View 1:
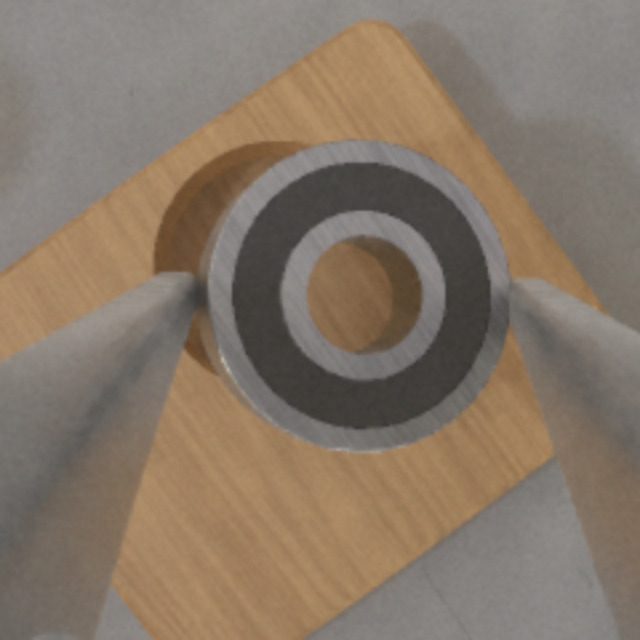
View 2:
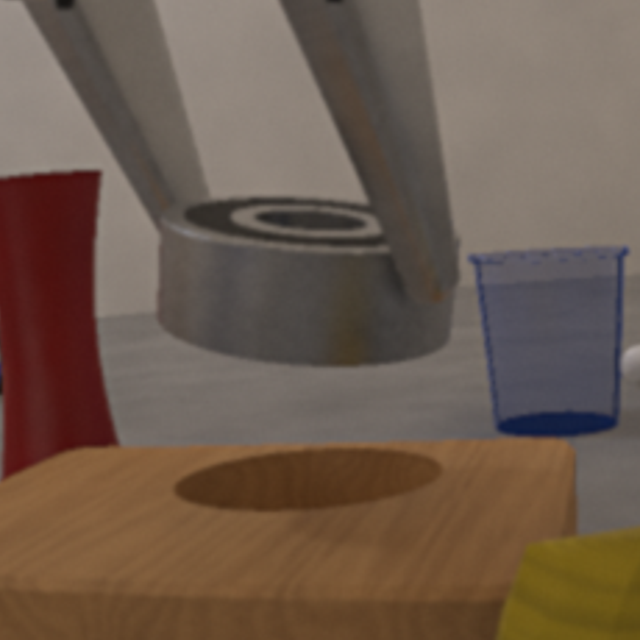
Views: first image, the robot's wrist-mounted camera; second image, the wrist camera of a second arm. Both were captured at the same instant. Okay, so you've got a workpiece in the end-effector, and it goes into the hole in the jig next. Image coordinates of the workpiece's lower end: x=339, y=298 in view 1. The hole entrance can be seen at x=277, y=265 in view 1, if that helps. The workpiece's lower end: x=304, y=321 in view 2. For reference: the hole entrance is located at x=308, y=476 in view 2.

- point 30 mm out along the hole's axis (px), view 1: x=267, y=251
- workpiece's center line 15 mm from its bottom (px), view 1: x=363, y=295
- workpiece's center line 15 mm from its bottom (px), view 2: x=310, y=228
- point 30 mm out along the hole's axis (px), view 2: x=294, y=304
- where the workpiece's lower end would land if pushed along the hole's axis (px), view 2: x=317, y=494
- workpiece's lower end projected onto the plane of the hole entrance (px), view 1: x=340, y=305
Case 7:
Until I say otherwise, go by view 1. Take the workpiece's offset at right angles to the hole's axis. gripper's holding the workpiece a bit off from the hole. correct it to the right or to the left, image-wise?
to the left
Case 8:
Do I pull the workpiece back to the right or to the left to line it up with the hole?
left
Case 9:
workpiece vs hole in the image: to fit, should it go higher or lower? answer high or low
high
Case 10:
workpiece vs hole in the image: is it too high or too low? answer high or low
low
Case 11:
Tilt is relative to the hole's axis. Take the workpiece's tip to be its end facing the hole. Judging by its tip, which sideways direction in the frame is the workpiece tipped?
Left
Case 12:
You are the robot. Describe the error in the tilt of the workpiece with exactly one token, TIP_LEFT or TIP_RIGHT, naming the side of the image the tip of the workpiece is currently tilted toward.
TIP_LEFT
